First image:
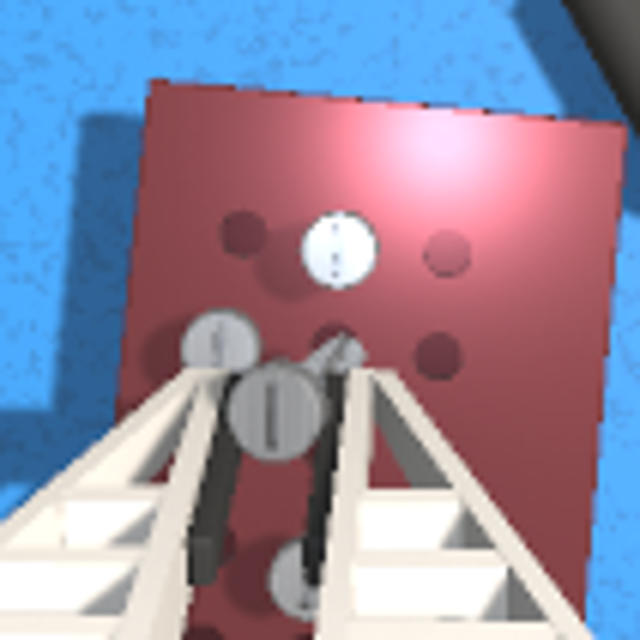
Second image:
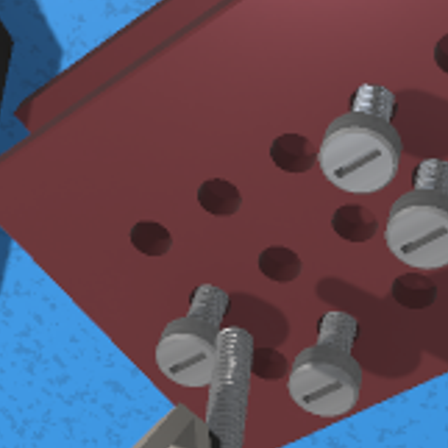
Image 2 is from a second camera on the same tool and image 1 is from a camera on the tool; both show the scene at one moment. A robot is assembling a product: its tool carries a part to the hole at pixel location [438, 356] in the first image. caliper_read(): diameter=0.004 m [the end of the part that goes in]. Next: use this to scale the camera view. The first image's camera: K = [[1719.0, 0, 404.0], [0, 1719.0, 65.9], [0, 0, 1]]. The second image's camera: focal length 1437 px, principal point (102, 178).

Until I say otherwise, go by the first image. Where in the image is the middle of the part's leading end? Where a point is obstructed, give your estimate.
(345, 355)
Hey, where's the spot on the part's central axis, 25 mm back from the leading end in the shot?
(283, 406)
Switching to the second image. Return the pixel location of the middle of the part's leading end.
(235, 339)
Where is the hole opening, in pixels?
(219, 197)
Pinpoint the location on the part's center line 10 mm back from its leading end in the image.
(226, 409)
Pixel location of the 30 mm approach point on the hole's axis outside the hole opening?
(149, 373)
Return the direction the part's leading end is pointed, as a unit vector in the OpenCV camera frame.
[0.15, -0.61, 0.78]
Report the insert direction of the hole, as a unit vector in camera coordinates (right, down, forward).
[0.29, -0.54, 0.79]
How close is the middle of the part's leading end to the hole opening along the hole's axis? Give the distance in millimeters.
15 mm
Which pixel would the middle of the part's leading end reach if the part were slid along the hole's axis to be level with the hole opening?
(262, 257)
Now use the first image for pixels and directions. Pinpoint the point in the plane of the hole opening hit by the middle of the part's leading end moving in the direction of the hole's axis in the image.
(353, 337)
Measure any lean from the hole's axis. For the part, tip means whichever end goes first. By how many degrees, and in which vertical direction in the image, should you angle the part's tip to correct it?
2° down
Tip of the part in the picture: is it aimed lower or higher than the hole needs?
higher
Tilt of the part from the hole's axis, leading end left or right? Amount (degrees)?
Right, 8°
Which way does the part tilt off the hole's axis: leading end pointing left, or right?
Right
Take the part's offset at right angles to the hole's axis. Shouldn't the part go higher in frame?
No
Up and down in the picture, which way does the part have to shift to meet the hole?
Down
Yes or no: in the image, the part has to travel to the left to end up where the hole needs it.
No
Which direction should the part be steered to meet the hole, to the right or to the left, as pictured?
It should be steered to the right.
